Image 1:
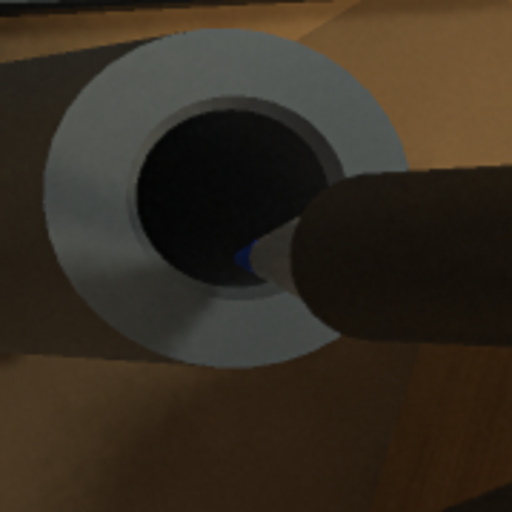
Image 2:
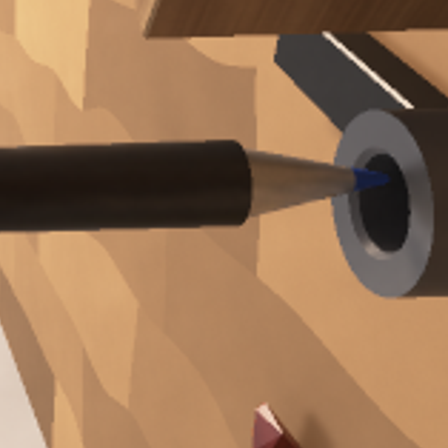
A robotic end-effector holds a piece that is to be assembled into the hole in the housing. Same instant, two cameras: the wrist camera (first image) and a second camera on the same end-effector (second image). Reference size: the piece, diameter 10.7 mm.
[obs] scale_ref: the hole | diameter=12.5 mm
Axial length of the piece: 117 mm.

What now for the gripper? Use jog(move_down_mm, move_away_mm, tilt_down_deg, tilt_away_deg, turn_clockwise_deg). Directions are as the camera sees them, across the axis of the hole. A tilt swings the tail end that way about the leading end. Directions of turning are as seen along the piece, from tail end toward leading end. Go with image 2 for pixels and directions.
jog(3.0, 2.9, 0, 0, 0)
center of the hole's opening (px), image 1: [242, 198]
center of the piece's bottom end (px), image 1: [243, 258]
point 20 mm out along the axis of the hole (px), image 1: [389, 191]
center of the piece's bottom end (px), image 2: [386, 178]
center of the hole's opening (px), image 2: [377, 203]
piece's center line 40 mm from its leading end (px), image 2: [61, 188]
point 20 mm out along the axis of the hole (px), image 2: [217, 207]
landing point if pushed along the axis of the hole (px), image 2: [388, 178]
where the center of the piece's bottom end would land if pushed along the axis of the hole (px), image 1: [242, 258]
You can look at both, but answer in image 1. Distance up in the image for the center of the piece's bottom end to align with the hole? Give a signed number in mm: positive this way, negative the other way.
4.2
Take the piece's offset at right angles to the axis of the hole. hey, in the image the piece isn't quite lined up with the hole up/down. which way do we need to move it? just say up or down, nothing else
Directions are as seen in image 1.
up
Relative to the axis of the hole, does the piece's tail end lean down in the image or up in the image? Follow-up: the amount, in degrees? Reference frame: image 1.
0°
